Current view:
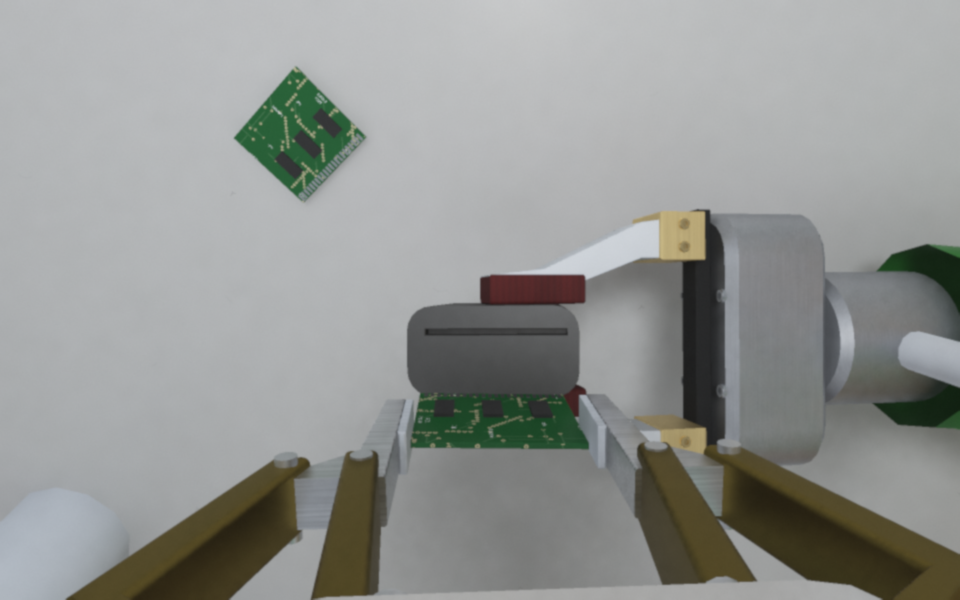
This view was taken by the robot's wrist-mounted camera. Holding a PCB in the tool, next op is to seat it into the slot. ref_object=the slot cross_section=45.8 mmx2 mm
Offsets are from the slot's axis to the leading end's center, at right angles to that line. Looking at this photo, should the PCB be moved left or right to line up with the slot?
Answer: It should be moved right.
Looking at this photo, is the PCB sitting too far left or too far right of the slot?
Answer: It's sitting too far left.
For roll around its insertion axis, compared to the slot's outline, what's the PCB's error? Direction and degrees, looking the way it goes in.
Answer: Clockwise 2°
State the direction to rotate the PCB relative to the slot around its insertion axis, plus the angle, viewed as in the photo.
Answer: counterclockwise, 2°
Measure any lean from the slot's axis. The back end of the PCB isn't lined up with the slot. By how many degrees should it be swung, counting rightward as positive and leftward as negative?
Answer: -7°
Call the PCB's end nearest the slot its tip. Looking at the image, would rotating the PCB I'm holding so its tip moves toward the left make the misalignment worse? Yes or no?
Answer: Yes
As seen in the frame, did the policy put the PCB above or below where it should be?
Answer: Below
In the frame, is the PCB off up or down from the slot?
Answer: down
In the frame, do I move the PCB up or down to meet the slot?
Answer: up
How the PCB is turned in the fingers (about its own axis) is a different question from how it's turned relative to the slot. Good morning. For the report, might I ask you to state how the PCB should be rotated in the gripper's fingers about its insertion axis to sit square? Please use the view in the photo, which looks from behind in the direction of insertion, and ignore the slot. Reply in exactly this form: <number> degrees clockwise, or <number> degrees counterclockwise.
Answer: 2 degrees counterclockwise
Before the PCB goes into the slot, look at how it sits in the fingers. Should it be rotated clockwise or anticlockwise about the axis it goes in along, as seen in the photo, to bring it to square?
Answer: It should be rotated anticlockwise.
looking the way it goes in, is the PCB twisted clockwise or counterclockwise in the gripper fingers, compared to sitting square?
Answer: clockwise
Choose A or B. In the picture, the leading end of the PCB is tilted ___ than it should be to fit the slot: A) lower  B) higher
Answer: B
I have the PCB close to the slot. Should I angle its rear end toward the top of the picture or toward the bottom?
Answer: Top
